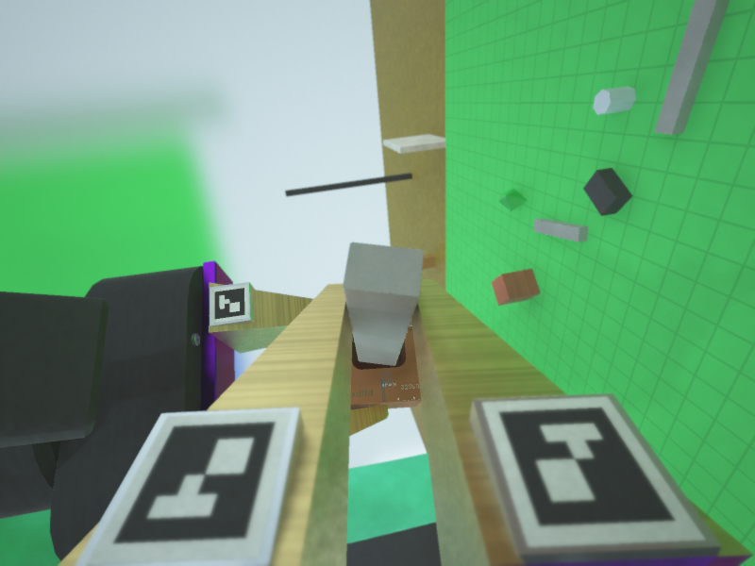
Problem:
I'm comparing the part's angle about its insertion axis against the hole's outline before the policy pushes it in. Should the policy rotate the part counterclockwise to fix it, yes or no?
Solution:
Yes.
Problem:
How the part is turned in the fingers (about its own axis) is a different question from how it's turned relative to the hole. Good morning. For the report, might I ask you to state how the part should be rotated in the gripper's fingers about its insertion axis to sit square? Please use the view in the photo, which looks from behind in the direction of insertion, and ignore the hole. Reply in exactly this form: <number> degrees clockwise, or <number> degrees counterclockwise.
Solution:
9 degrees counterclockwise
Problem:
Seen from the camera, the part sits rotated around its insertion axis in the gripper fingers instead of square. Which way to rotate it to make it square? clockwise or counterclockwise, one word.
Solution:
counterclockwise
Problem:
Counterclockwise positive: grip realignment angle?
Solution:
+9°
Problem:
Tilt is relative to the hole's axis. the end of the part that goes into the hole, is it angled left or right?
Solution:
left
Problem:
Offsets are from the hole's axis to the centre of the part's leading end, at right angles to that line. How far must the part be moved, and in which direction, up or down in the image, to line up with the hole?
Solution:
1.9 mm up
